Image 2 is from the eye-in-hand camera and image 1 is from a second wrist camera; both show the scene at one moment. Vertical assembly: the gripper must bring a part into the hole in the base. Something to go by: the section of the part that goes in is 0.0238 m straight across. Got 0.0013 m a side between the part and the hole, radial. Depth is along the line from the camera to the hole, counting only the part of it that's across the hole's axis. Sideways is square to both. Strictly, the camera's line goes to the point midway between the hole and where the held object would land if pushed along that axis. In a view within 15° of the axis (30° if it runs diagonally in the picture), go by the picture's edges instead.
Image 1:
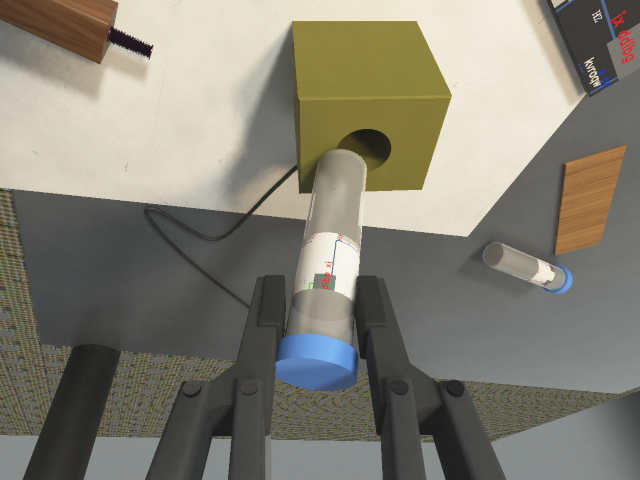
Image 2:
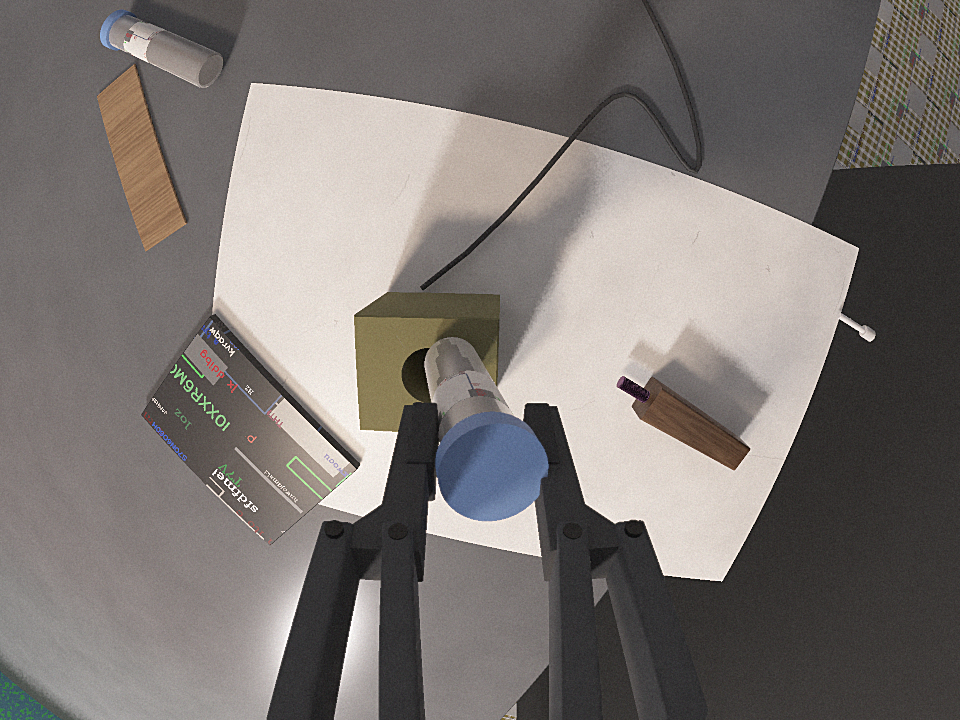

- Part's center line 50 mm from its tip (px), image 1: [330, 250]
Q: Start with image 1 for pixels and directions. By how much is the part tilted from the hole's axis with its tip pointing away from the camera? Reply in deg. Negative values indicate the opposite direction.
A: 2
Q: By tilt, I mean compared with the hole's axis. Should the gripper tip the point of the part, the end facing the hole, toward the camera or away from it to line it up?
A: Toward the camera
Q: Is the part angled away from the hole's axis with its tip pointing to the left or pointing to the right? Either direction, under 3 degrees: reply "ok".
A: Right
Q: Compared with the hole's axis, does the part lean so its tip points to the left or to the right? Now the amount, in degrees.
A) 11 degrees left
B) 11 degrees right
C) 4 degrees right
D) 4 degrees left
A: B
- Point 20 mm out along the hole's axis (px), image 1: [369, 181]
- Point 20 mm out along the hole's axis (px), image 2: [423, 391]
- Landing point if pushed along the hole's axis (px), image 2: [451, 361]
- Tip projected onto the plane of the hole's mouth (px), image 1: [341, 164]
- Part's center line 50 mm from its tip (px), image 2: [466, 403]
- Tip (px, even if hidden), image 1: [342, 167]
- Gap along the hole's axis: 2.2 mm
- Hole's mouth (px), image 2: [430, 376]
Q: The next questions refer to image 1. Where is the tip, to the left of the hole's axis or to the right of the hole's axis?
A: Left
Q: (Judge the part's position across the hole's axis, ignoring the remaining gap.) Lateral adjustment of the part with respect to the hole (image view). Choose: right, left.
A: Right
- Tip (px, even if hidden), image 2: [451, 362]
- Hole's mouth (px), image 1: [363, 152]
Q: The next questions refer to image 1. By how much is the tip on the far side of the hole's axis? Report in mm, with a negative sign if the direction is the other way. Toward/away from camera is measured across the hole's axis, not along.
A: 4.7
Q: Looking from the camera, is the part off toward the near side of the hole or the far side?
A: Far side
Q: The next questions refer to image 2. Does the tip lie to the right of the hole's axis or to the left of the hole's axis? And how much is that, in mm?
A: Right, 6.7 mm
